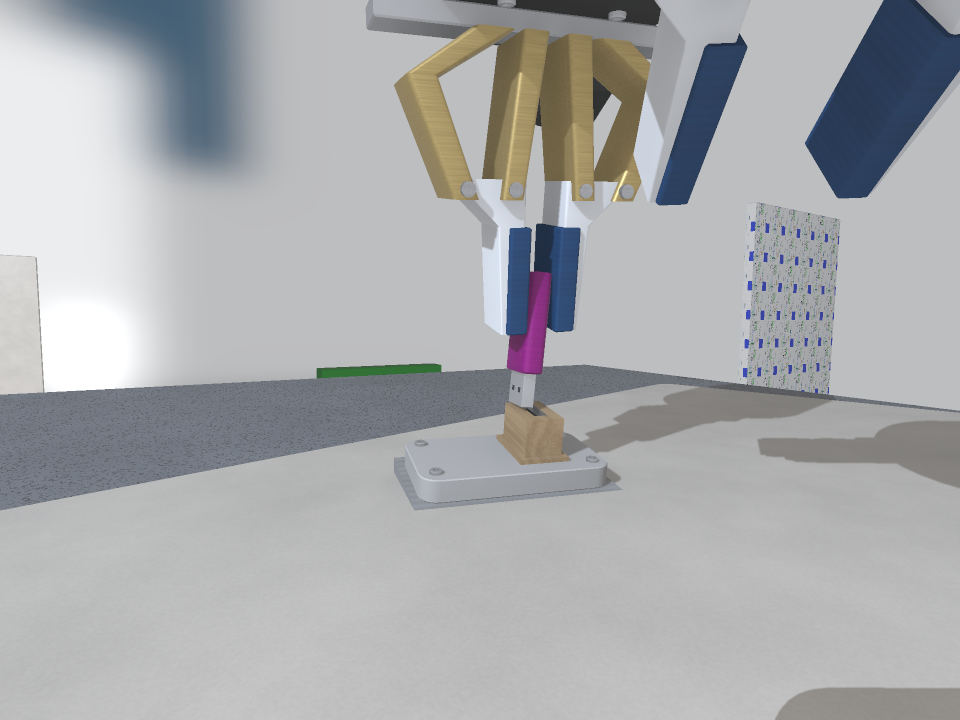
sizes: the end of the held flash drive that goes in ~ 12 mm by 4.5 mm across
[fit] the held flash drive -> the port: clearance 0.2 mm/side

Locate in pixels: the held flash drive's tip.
(520, 404)

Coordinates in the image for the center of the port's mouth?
(533, 410)

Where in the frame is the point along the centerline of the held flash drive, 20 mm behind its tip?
(525, 348)

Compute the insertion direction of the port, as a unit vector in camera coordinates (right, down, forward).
[-0.05, 0.98, 0.21]

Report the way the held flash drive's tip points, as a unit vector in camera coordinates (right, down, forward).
[-0.09, 0.99, 0.08]

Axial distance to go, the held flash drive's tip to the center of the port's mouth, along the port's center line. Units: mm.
1 mm

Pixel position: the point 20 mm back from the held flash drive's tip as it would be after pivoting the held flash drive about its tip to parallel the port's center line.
(524, 349)

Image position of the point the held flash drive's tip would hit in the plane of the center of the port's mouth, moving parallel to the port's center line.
(520, 407)

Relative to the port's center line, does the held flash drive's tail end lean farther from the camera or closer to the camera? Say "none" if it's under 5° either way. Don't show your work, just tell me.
Farther

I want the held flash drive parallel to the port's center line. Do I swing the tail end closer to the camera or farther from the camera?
Closer

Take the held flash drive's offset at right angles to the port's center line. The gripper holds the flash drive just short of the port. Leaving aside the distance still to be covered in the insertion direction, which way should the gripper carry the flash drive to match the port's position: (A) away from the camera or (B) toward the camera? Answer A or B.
B

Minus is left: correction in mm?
5 mm

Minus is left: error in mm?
-5 mm

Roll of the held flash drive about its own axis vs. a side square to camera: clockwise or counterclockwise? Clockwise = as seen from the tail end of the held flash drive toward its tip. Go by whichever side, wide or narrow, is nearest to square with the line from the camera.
Counterclockwise
